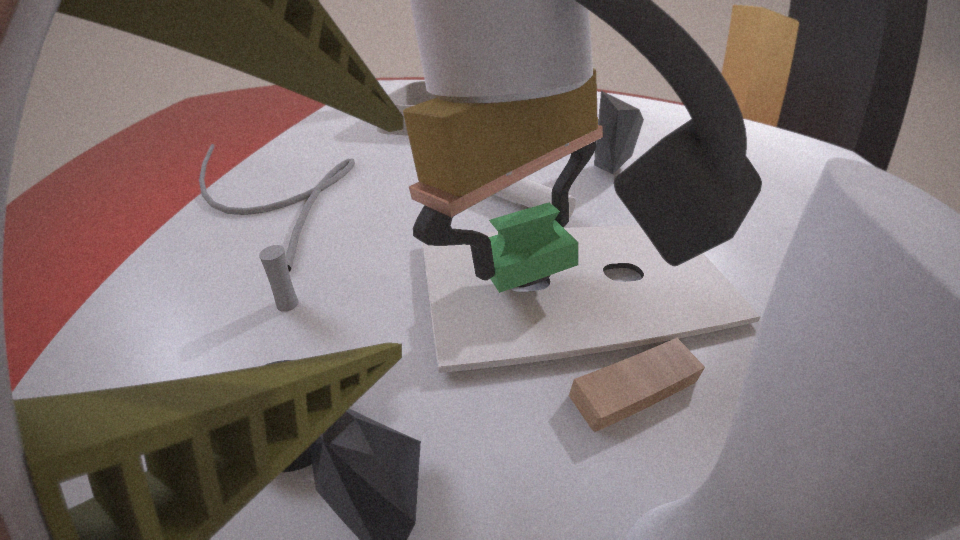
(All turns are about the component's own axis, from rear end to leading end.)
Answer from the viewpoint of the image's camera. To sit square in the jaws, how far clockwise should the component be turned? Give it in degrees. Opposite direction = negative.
-23
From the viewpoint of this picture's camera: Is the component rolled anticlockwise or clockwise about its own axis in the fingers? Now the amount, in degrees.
Clockwise, 23°
